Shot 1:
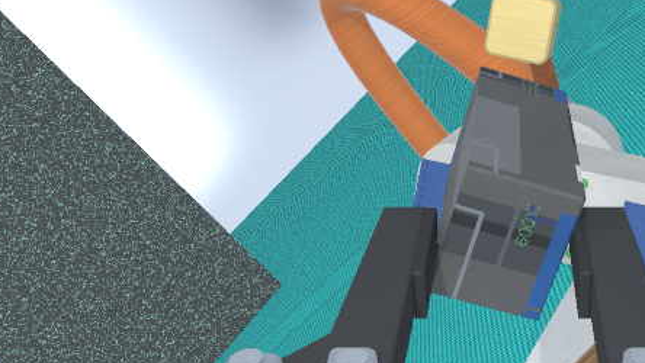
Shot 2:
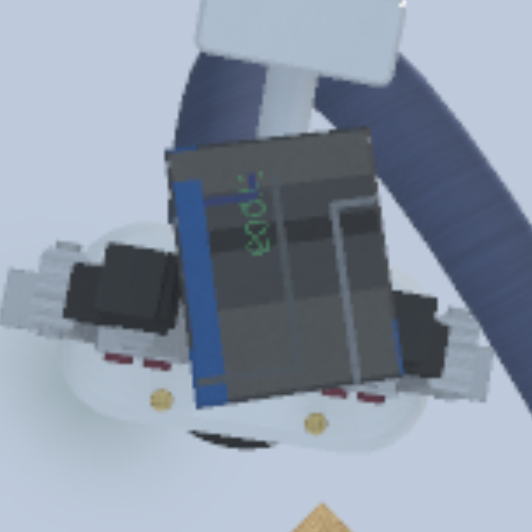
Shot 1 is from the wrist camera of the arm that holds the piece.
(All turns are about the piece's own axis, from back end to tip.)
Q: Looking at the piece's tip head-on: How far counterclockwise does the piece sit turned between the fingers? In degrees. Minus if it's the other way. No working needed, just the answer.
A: +18
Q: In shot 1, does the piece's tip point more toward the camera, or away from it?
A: Away
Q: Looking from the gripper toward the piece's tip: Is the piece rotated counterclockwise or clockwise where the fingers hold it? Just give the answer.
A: Clockwise
